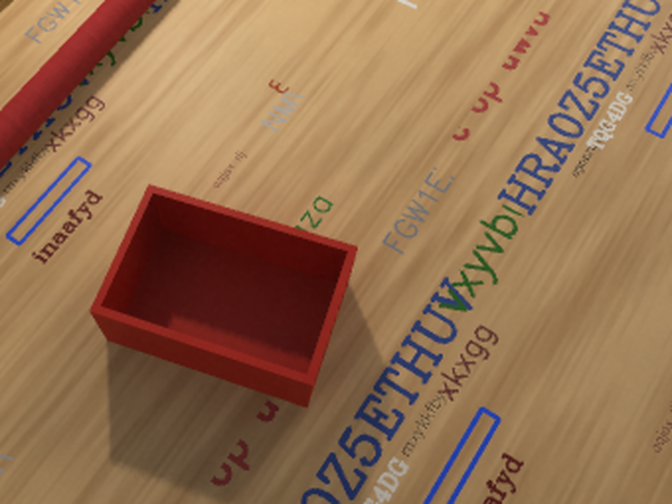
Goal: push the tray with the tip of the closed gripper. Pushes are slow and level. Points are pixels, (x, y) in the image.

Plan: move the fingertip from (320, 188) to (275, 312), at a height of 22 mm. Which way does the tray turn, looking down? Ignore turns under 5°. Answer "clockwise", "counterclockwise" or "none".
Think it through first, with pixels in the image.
In the image, it goes mostly down.
The center of mass is at (228, 299). Projected to the push's height, it's at (227, 294).
The push's line passes right of the center of mass.
Pushing down, right of the center of mass, turns it clockwise.
Answer: clockwise
